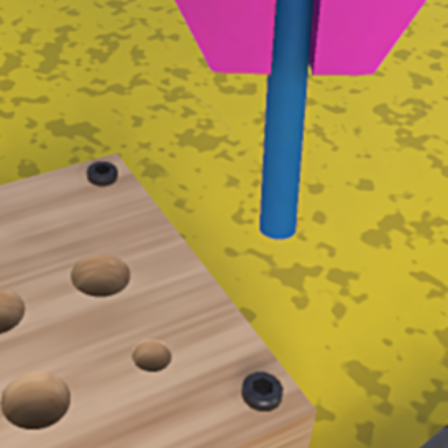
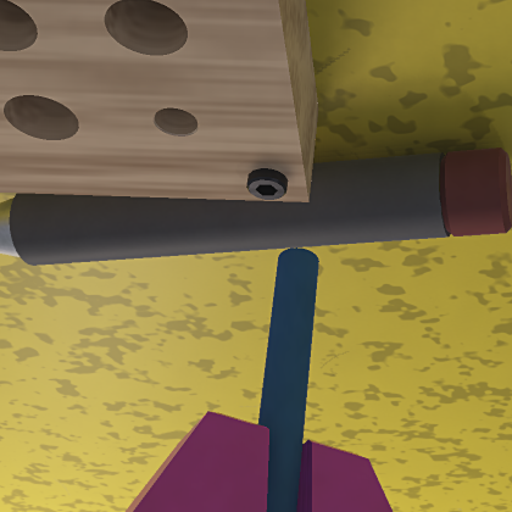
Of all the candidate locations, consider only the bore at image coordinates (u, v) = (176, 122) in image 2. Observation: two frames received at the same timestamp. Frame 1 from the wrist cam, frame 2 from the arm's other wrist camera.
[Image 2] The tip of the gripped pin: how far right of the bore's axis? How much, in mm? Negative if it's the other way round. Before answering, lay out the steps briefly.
Leading end at (298, 260), bore at (176, 122)
Gap along the axis ≈ 19.6 mm
Pushed straight in, it lands at (311, 135)
Its miss has a component of 136.3 px right
Scale that way ≈ 7.53 px/mm
Offset = 136.3 / 7.53 = 18.1 mm
Answer: 18.1
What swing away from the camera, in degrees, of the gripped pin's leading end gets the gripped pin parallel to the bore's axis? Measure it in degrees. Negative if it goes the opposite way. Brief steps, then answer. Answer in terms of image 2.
If it were straight, the gripped pin would be seen about 60° from end-on
It's seen about 52° from end-on
Its back end leans 60 - 52 = 8° toward the camera, so its leading end points away from the camera
Answer: -8
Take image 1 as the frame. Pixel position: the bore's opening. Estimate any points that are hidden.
(151, 355)
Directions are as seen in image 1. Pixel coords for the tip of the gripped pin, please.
(277, 228)
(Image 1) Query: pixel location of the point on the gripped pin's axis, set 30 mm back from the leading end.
(290, 28)
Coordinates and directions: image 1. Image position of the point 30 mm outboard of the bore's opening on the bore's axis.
(159, 197)
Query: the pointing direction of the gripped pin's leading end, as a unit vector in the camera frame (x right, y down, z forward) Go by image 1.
[0.02, 0.89, 0.46]
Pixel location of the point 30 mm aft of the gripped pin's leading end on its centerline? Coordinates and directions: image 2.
(275, 477)
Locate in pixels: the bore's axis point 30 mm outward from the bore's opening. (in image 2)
(138, 321)
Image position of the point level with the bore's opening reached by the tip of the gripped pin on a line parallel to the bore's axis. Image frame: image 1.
(262, 324)
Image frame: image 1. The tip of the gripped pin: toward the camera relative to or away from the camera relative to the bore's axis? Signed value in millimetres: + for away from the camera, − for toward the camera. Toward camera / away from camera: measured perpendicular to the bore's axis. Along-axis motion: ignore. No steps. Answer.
8.6
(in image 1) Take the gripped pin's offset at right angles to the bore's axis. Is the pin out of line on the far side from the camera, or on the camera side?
On the far side from the camera, 8.6 mm.
